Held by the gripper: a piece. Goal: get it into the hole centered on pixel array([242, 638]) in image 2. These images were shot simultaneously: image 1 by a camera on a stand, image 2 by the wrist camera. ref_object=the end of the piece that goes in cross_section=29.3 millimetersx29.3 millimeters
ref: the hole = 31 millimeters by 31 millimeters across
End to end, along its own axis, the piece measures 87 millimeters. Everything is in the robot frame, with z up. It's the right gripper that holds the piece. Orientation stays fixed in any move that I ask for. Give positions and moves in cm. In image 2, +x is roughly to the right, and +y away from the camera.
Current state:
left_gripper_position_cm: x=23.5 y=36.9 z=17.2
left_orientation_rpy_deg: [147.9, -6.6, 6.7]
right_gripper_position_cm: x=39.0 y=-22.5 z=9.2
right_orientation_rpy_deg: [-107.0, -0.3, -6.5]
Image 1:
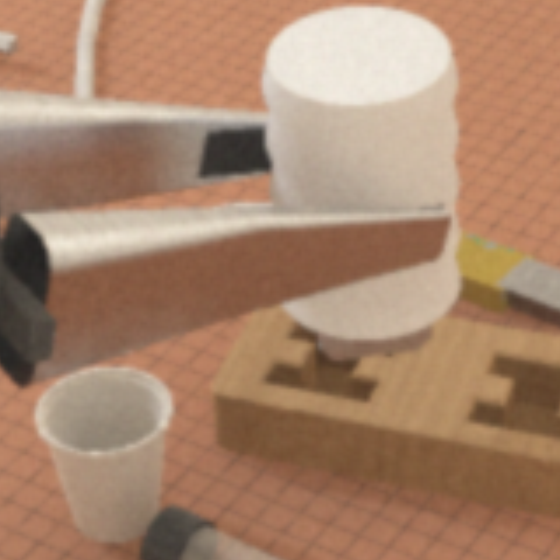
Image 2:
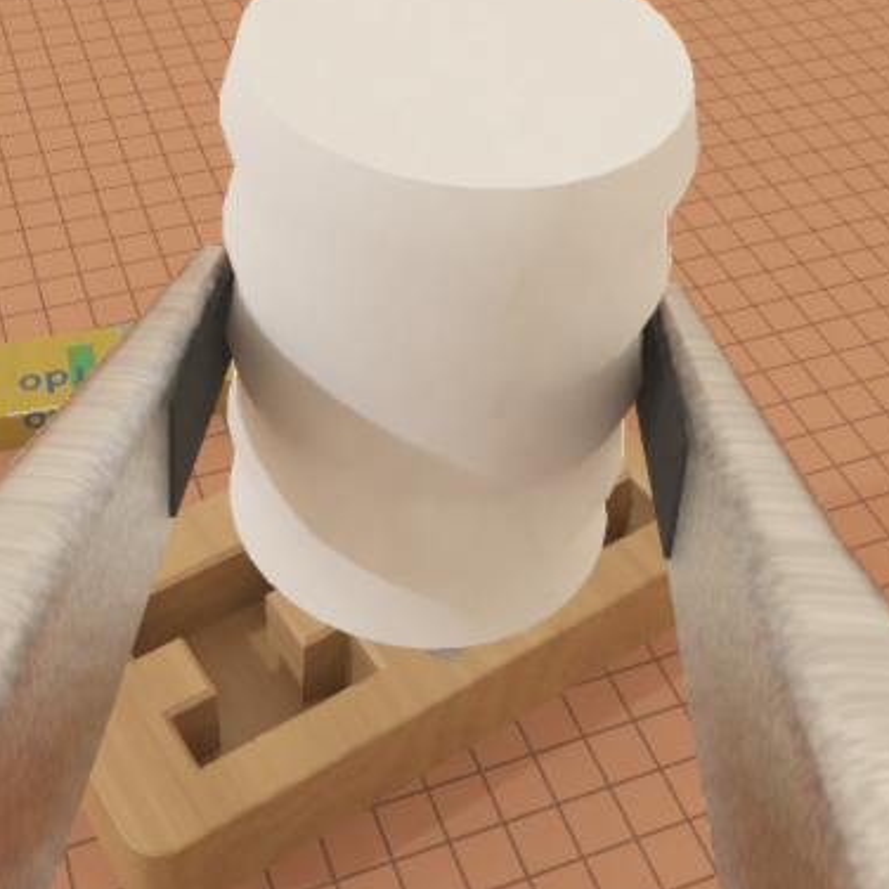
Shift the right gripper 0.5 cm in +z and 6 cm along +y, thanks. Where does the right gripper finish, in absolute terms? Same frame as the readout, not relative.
x=39.0 y=-16.5 z=9.7
